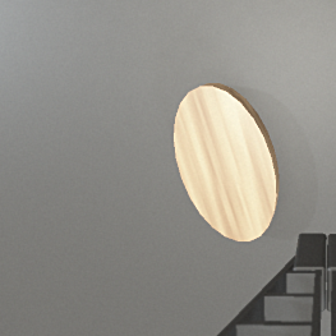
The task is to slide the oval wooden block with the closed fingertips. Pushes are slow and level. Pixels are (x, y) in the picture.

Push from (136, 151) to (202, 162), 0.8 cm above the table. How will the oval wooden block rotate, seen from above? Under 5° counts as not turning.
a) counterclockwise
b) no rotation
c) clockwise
b
